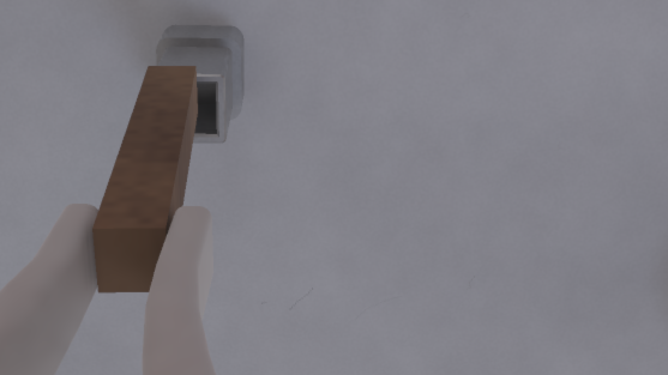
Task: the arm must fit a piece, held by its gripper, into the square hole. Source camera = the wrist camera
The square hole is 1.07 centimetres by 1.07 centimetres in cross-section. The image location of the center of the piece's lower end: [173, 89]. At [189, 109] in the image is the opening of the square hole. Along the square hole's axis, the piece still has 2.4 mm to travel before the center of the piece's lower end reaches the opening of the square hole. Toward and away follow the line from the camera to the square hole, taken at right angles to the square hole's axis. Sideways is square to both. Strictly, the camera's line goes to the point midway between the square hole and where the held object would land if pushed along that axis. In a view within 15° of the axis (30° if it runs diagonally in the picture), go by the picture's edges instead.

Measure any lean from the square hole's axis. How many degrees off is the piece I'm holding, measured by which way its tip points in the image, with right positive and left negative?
-2.4°

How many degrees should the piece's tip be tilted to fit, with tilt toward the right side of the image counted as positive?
2.4°

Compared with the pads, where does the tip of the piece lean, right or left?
left

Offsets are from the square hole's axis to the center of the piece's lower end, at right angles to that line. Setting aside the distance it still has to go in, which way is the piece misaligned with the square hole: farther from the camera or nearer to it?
Nearer

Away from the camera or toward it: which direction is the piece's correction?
Away from the camera.

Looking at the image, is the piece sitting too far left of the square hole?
Yes

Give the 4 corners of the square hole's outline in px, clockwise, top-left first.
[162, 83], [215, 84], [216, 134], [164, 134]

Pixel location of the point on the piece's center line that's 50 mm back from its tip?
[149, 187]

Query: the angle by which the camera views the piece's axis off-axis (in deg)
17.8 degrees

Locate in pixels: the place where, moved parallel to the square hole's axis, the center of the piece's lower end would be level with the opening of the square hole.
[174, 85]
